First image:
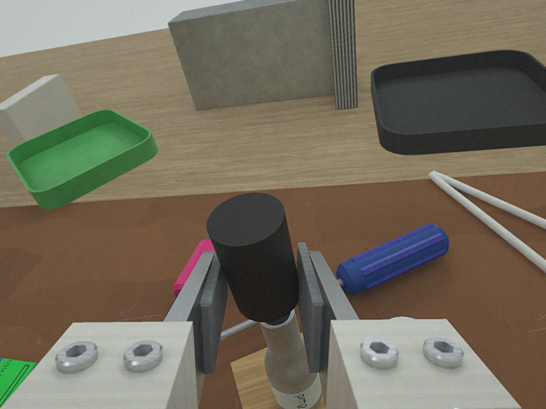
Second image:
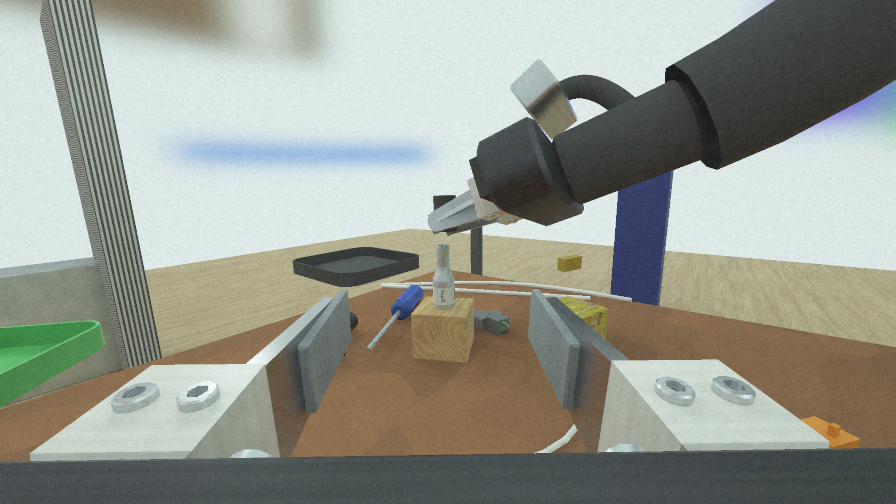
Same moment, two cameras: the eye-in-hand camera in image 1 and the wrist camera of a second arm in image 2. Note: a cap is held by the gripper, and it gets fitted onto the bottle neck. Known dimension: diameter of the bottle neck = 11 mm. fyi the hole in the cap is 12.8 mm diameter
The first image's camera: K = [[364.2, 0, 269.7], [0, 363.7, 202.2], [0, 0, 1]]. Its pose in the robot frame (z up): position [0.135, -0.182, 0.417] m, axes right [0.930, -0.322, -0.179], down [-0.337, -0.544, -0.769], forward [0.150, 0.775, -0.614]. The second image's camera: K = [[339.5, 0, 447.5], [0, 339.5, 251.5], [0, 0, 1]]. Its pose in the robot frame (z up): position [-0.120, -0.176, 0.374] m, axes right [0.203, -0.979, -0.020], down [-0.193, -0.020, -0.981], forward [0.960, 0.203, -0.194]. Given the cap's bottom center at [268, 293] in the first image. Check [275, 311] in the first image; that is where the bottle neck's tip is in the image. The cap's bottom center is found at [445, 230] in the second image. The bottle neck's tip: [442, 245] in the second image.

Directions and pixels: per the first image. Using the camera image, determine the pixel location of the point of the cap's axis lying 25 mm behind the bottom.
[247, 225]
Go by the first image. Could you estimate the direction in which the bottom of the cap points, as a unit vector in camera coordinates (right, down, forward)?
[0.18, 0.77, 0.61]
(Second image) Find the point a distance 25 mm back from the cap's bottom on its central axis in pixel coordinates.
[444, 198]
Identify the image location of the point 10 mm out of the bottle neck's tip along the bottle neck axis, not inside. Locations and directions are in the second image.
[442, 232]
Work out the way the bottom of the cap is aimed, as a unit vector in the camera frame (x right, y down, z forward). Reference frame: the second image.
[0.02, 0.98, 0.19]
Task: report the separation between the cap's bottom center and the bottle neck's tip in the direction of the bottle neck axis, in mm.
12 mm
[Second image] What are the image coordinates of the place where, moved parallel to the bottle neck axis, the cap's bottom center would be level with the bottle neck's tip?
[445, 245]
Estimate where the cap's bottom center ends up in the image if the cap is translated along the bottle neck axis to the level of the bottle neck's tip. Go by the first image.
[275, 319]
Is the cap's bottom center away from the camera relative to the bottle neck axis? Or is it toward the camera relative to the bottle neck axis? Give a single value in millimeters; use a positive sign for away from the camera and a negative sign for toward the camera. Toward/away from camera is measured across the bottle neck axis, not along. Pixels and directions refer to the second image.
-1
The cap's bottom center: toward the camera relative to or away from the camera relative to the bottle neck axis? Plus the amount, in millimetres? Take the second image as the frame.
Toward, 1 mm
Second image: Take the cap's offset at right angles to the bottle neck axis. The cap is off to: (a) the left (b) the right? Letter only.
b
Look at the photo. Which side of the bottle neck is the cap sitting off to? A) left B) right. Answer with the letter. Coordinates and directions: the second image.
B
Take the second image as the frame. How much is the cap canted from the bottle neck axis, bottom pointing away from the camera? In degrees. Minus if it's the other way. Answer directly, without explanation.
0.0
